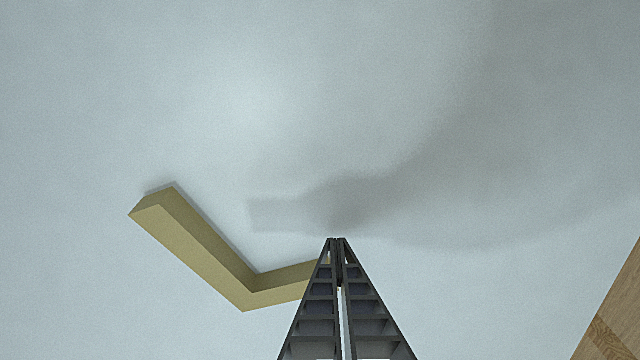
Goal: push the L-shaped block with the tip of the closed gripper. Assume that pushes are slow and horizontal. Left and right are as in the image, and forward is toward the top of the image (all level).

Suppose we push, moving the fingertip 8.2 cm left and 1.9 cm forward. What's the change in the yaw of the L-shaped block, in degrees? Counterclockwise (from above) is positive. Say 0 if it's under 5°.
14
